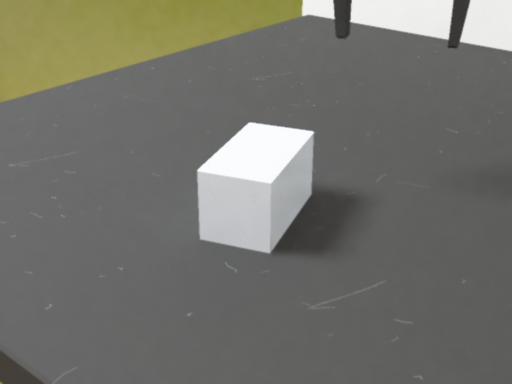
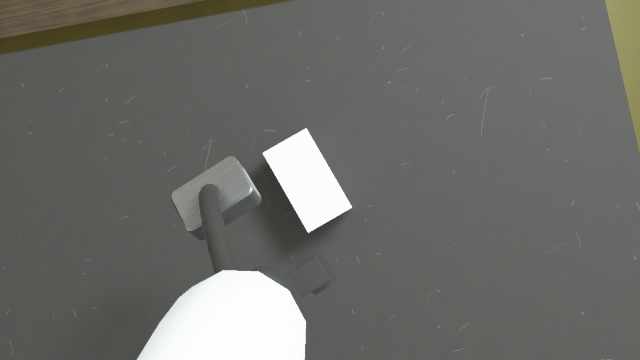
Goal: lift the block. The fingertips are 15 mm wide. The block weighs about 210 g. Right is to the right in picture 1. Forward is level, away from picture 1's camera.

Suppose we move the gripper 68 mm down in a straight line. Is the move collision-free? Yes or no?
Yes
